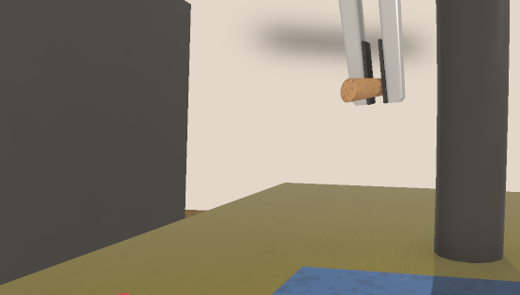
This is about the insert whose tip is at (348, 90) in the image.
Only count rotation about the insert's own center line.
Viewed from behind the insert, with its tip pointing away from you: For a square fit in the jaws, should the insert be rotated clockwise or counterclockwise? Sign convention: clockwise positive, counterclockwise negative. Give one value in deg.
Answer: 20
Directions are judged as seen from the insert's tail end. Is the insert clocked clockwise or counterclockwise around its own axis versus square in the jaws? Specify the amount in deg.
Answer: Counterclockwise, 20°
